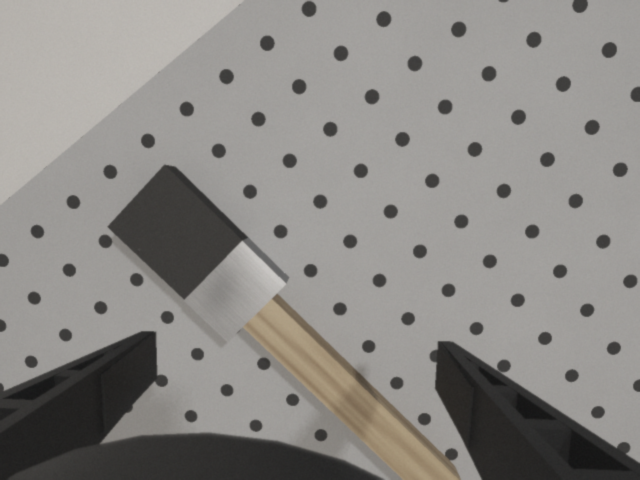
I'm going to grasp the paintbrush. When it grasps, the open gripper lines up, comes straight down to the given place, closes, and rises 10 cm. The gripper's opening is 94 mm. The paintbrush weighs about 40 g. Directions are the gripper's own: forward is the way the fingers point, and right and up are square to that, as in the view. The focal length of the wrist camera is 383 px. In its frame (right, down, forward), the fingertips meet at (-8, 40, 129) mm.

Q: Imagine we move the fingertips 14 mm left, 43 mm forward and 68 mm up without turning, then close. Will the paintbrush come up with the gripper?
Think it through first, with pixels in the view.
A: Open fingertips: (164, 159) and (384, 164)
Their height above the table: 6 mm
Way in: a finger hits the paintbrush at (157, 172).
Answer: No

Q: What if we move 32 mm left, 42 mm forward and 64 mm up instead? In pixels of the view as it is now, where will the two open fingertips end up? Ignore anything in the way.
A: (122, 168) and (341, 173)

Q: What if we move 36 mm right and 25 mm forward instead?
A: (274, 331) and (510, 339)

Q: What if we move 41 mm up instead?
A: (153, 234) and (444, 242)
